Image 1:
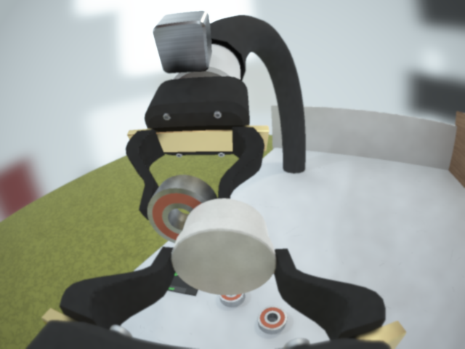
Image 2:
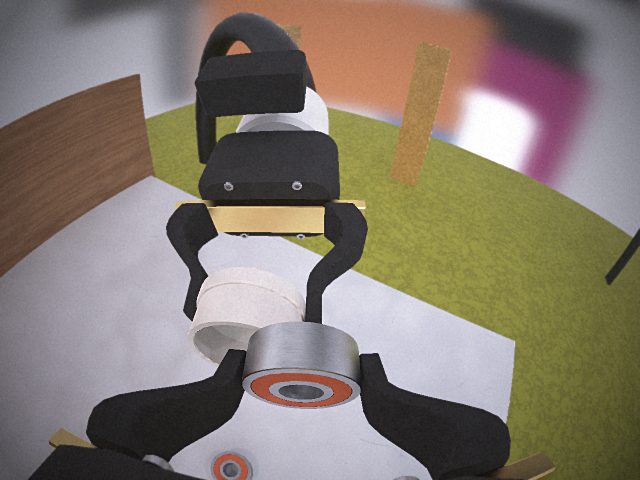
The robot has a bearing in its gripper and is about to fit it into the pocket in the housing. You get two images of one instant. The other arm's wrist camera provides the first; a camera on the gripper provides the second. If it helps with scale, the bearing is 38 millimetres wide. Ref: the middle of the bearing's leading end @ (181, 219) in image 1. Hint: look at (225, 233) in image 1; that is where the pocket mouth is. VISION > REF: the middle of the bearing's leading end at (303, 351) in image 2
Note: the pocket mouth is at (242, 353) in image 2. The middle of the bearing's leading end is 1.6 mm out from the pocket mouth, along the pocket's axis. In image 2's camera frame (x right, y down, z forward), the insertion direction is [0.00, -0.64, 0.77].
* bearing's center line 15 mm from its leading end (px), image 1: (186, 204)
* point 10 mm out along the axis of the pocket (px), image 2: (238, 377)
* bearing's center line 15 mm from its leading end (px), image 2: (301, 392)
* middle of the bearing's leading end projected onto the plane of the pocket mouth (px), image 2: (303, 347)
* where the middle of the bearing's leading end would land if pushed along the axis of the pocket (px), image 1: (180, 221)
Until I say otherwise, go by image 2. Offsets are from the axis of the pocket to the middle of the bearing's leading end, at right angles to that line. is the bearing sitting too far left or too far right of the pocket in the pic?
too far right
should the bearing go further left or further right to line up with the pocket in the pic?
further left
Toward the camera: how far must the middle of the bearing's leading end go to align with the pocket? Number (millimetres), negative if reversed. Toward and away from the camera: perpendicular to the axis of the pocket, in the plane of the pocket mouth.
-12
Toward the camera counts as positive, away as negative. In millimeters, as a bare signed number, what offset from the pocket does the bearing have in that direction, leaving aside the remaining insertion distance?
12
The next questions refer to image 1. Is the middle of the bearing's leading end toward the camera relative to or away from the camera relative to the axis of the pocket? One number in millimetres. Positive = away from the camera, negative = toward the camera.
-1
